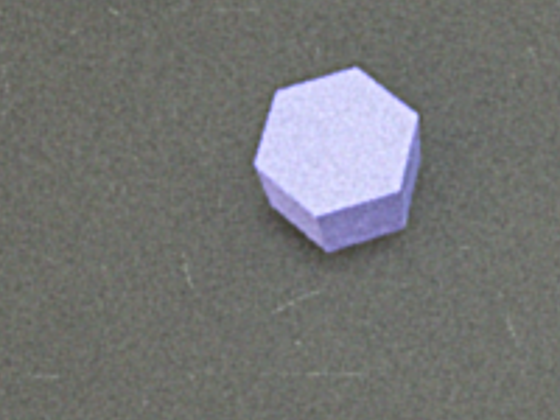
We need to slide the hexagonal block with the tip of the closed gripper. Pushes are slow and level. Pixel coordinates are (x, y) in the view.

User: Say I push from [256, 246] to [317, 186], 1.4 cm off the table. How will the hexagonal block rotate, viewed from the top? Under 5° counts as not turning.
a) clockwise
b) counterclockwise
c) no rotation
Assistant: c
